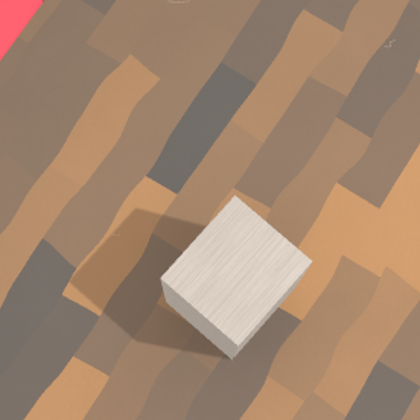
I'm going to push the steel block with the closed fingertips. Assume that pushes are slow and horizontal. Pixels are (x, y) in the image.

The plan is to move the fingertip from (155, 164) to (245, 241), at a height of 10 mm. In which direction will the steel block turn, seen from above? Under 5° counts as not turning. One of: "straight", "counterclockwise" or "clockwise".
clockwise
